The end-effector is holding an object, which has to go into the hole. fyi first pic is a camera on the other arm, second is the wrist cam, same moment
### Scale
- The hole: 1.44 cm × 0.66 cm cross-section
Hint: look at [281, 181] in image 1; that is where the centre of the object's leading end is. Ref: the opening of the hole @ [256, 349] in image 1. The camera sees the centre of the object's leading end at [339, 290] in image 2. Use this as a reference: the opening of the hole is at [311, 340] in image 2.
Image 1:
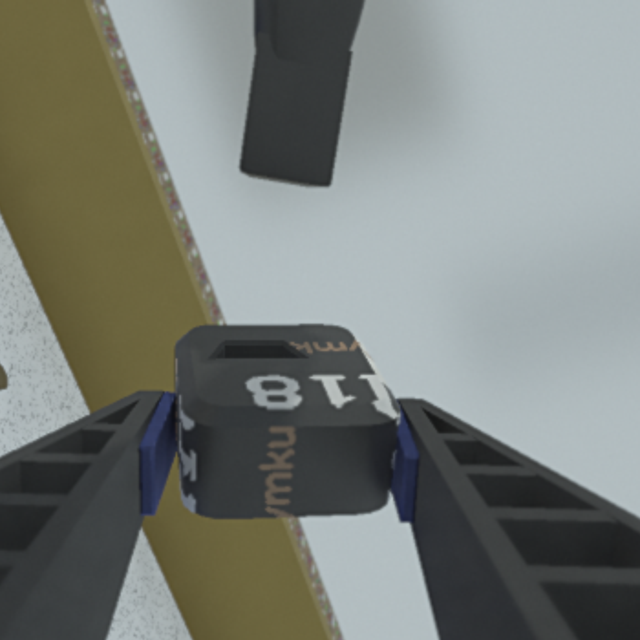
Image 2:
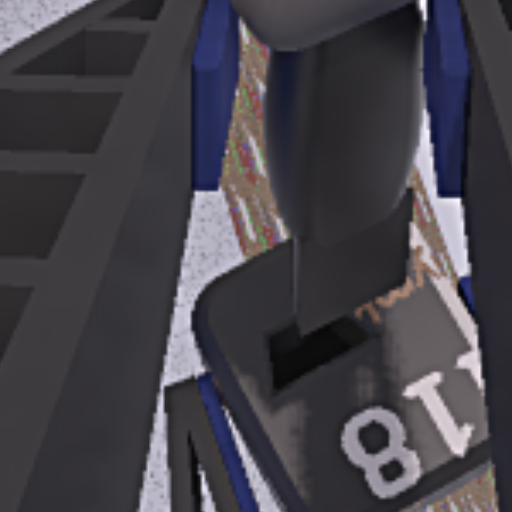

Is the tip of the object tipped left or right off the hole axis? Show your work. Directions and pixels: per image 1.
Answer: Tip at [281, 181]
20 mm back along its center line: [302, 39]
If it were straight, that would be at [288, 34]
The difference has a component of 15.1 px right
At about 7.09 px/mm, that's 15.1 / 7.09 = 2.1 mm
Its rear end leans asin(2.1 / 20) = 6° that way, so its tip points left
=> Left
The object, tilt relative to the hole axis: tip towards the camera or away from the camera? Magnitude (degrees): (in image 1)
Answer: Towards, 16°
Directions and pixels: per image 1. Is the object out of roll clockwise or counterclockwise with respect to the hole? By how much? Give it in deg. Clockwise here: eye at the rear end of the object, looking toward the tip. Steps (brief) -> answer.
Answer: Across its tip, its midline runs from [239, 173] to [322, 188]
Matched to the hole, that would run from [239, 173] to [322, 188]
So it's rolled about 0°
=> 0°
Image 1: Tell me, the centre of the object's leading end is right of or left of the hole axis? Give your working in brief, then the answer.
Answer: Tip at [281, 181], hole at [256, 349]
Gap along the axis ≈ 27.4 mm
Pushed straight in, it lands at [273, 353]
Its miss has a component of 17.2 px right
Scale that way ≈ 6.16 px/mm
Offset = 17.2 / 6.16 = 2.8 mm
=> Right
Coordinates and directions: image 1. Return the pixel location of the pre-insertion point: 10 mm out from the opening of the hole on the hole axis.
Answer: [258, 290]
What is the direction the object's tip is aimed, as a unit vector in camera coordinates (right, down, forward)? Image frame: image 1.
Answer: [-0.15, 0.97, 0.19]
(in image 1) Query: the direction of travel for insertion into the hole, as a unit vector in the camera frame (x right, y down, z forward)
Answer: [-0.05, 0.89, 0.45]
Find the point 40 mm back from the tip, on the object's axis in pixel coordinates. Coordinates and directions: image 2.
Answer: [346, 70]
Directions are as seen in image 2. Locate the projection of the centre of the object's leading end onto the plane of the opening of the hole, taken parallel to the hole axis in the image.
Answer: [336, 343]
